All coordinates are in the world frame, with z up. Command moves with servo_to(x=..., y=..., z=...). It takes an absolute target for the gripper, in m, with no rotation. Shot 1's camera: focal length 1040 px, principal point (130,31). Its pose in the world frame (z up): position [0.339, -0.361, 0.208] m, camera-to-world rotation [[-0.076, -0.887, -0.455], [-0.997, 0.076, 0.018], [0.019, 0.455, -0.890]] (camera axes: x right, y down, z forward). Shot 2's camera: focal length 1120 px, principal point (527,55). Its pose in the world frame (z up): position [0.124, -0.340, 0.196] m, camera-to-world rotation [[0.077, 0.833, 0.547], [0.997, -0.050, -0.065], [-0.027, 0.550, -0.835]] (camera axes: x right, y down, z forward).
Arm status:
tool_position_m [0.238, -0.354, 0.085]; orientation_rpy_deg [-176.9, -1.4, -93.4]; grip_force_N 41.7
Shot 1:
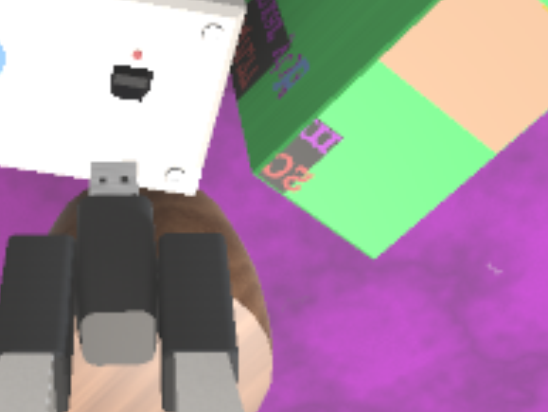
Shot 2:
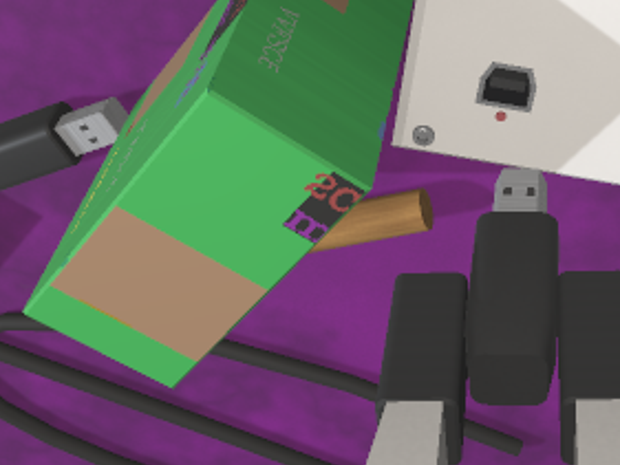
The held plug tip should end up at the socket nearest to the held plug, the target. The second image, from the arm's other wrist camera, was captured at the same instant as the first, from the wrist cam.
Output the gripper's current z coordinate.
0.085 m
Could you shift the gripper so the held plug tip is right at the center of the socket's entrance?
servo_to(x=0.240, y=-0.358, z=0.056)
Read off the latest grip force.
41.7 N
